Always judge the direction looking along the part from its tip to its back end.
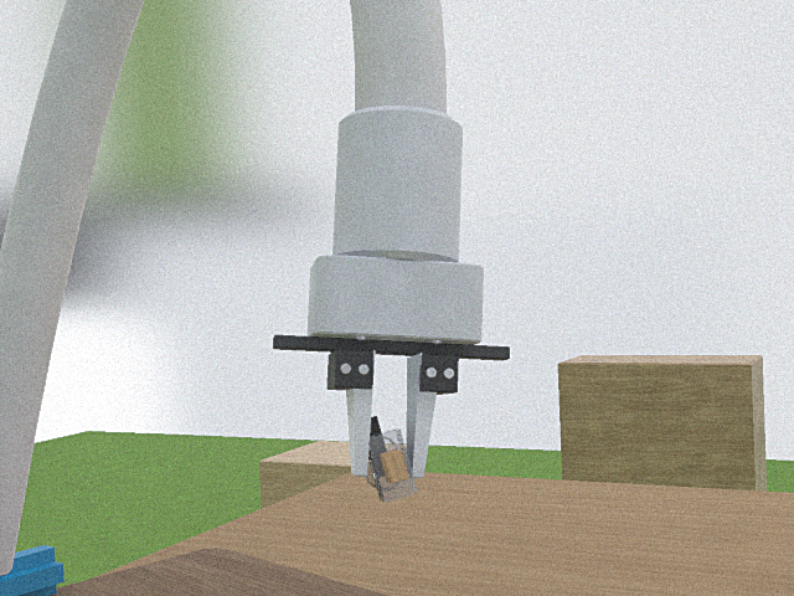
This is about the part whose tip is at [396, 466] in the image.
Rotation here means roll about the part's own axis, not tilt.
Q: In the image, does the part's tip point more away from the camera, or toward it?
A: toward
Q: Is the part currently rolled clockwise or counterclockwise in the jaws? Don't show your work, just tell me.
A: counterclockwise
